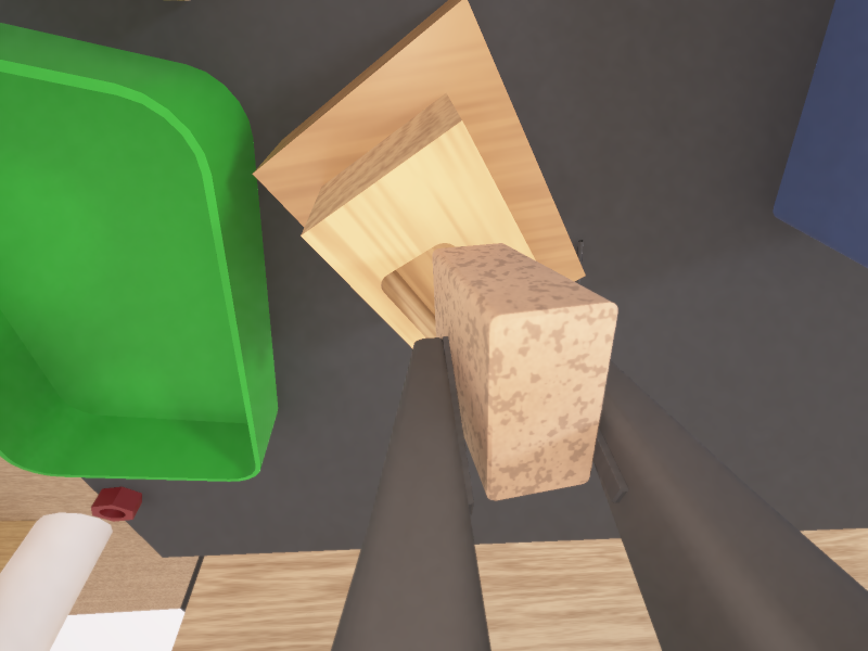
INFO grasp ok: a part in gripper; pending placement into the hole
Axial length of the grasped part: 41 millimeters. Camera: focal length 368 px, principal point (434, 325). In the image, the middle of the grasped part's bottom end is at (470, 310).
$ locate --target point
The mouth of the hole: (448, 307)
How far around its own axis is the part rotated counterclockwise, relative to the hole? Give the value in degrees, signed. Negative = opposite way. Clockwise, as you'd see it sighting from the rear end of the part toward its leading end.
-32
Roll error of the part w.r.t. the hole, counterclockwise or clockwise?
Clockwise
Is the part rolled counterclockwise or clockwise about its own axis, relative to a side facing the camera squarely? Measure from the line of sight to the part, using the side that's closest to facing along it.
Clockwise
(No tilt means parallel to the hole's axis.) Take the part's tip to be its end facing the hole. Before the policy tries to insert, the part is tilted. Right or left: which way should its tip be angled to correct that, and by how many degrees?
Right, 10 degrees
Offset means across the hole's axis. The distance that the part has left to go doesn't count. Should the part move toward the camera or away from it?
away
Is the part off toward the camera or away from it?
toward
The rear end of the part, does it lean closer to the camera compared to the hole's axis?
Yes
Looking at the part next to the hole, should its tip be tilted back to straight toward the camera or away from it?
Its tip should be tilted back toward the camera.
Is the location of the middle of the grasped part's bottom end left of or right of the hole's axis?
Right
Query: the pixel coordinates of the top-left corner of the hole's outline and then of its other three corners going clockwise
(374, 282), (449, 237), (512, 329), (447, 361)
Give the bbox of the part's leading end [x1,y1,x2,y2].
[433, 244, 504, 369]
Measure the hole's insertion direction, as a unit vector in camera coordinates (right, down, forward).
[-0.08, -0.65, 0.75]
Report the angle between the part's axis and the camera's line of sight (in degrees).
26°
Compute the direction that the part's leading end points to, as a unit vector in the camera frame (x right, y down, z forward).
[-0.18, -0.39, 0.90]
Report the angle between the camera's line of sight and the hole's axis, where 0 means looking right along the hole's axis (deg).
39°
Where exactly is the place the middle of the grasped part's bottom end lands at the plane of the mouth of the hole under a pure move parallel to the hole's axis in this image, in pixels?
(464, 285)
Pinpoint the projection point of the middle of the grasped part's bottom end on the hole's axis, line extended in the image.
(452, 333)
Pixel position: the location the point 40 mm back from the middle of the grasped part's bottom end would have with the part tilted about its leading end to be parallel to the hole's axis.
(507, 465)
